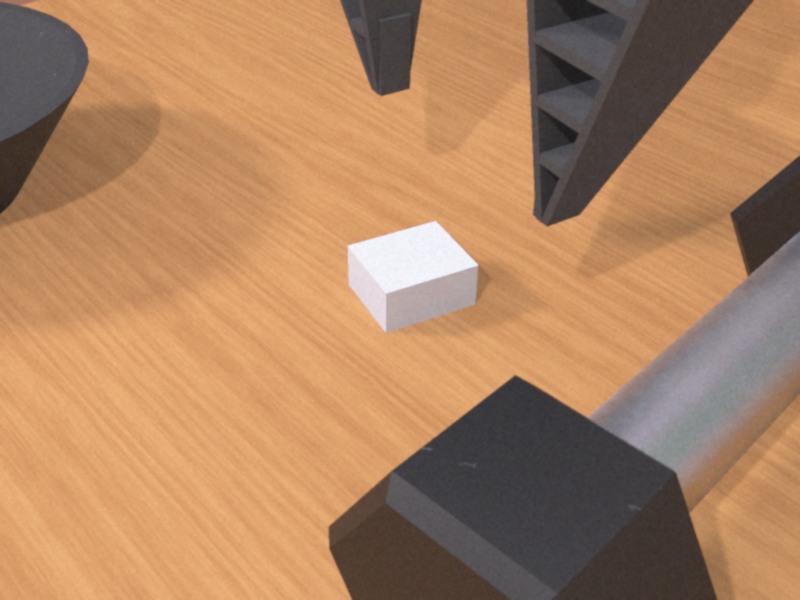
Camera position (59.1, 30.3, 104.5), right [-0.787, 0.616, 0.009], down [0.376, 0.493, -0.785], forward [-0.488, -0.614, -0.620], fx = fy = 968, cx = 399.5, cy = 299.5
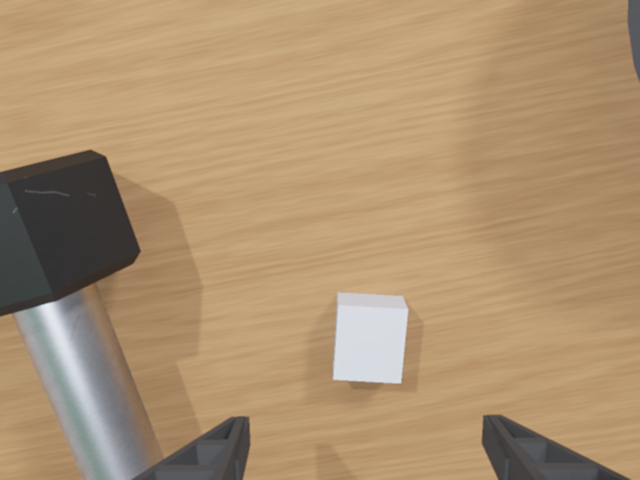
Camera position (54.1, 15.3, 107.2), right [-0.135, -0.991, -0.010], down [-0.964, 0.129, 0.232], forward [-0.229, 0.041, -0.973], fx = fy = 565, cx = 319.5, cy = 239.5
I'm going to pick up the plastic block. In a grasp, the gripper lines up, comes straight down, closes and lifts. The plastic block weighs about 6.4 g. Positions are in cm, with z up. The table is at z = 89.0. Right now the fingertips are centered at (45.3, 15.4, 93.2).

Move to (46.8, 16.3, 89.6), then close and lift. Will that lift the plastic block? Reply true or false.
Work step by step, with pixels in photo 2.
Open fingertips: (231, 333) and (423, 331)
Their height above the table: 0.6 cm
Way in: clear.
The fingers overlap it by 0.7 cm from their tips.
Width at the pads: 2.2 cm
Once gripped, the pads press on it head-on.
Weight: about 6.4 g
Center of mass: (368, 337), 0.1 cm horizontally from the middle of where it's gripped
The pads can hold that.
Answer: true

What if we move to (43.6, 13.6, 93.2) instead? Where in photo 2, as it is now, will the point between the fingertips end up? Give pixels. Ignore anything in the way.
(435, 477)

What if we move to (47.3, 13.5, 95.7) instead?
(445, 405)

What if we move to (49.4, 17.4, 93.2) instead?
(271, 300)

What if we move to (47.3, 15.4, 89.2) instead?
(350, 311)

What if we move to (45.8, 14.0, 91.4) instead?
(404, 379)
